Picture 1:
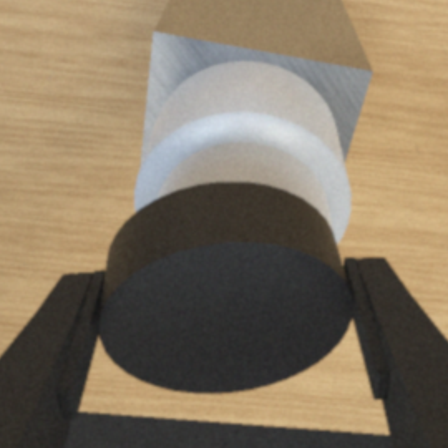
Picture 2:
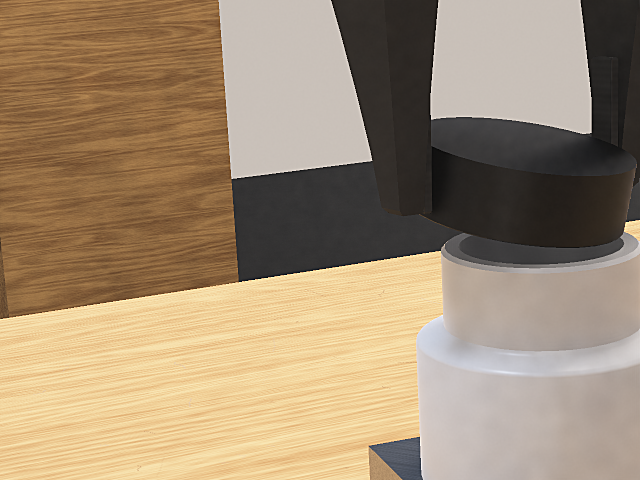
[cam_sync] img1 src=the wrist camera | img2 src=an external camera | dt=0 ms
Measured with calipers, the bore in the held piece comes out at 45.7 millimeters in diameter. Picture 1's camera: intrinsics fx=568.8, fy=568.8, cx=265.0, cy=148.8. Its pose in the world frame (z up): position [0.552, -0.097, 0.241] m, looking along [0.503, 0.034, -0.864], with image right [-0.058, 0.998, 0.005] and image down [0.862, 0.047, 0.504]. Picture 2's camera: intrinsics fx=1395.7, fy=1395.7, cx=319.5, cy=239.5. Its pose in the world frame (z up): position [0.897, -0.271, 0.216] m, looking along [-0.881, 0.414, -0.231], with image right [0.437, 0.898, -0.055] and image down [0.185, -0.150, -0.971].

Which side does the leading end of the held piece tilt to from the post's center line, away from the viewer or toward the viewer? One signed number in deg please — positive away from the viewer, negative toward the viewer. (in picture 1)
-8

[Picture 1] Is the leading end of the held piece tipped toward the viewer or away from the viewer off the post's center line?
toward

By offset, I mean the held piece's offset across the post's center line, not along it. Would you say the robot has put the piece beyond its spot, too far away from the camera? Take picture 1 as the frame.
No

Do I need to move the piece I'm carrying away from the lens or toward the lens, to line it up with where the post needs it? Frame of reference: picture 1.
I need to move it away from the lens.

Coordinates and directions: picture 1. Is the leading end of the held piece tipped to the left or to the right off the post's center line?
left

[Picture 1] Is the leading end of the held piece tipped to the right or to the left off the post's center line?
left

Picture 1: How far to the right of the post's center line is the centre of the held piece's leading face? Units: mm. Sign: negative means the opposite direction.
-3.6

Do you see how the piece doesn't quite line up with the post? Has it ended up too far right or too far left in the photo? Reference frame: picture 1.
It's ended up too far left.
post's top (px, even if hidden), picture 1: (240, 263)
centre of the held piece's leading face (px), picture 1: (224, 265)
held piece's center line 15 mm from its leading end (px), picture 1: (229, 324)
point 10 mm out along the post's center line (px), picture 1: (239, 294)
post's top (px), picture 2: (540, 243)
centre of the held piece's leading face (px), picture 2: (513, 212)
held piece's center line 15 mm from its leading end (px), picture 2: (524, 148)
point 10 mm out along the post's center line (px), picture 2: (539, 200)
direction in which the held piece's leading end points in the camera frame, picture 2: [-0.12, 0.95, 0.30]
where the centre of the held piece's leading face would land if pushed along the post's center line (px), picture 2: (513, 241)
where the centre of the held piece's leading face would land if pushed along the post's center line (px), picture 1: (225, 245)

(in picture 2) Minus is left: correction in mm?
5.9 mm

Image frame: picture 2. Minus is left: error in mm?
-5.9 mm
